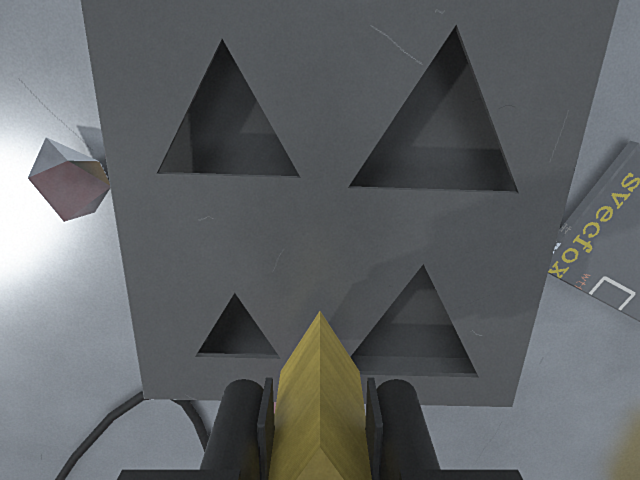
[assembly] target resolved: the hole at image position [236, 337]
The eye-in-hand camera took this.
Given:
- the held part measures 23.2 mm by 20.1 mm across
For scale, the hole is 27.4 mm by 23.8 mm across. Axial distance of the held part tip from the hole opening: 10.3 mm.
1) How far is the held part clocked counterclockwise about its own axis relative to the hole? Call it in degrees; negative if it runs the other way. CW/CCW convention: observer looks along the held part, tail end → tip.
+1.8
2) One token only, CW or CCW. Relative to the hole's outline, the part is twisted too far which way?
CCW
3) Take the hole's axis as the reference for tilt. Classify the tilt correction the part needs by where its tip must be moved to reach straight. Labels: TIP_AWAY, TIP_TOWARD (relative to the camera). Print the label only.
TIP_TOWARD
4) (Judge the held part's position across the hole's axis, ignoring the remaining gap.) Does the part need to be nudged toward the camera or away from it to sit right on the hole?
Away from it
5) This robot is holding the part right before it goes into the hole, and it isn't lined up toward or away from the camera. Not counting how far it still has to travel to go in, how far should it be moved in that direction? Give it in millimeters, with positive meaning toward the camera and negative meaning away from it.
-6.0 mm
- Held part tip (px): [320, 351]
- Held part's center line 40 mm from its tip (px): [320, 464]
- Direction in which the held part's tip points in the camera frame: [0.00, -0.33, 0.94]
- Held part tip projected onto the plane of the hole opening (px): [319, 331]
